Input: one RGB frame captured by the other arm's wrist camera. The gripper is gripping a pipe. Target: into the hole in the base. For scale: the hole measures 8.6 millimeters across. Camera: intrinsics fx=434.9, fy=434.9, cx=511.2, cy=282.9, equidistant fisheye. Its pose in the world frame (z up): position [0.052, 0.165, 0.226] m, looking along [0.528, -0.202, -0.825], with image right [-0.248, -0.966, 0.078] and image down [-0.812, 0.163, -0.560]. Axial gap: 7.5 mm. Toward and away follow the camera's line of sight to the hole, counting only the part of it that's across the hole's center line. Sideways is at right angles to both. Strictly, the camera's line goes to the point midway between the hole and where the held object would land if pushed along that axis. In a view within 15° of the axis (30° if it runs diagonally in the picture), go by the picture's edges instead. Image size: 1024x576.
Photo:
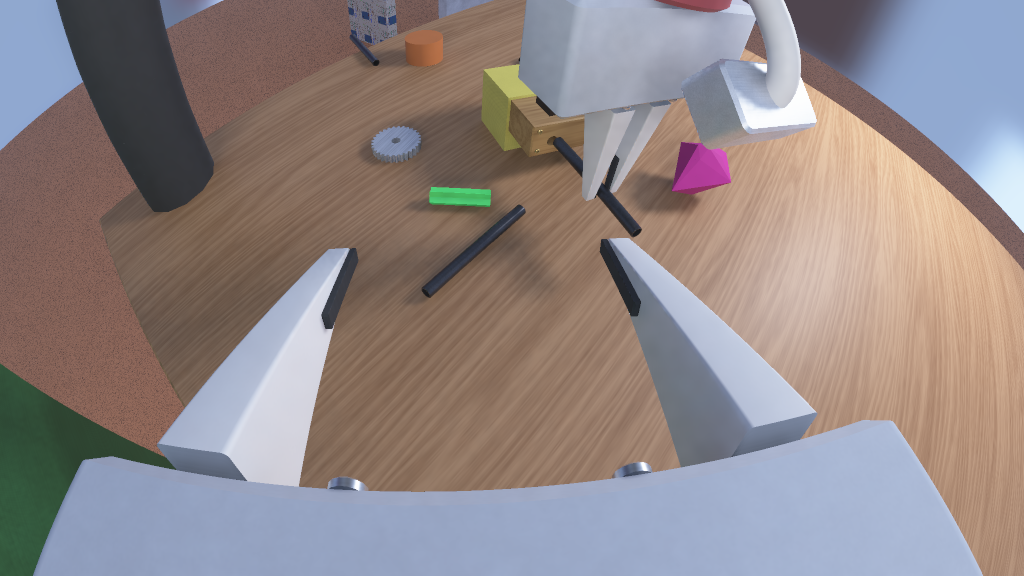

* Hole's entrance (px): (552, 140)
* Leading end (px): (557, 141)
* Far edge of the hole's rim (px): (554, 143)
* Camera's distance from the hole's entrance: 32.7 cm
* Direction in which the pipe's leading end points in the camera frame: [-0.46, -0.76, 0.47]
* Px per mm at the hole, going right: 1.3
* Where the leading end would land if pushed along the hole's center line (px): (552, 135)
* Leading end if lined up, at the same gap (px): (557, 146)

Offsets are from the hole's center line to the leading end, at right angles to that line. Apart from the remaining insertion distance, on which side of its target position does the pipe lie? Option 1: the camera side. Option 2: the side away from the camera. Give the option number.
1

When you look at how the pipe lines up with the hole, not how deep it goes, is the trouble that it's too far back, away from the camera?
No

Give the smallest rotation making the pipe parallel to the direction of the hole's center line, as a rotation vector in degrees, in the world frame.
[0, 0, -2]

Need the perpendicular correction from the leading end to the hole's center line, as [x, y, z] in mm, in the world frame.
[0.1, -0.3, -4.7]

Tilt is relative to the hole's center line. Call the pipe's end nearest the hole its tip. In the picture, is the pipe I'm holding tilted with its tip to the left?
Yes

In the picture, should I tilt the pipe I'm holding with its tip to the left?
No

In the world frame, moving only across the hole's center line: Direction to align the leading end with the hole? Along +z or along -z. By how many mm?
4.7 mm -z
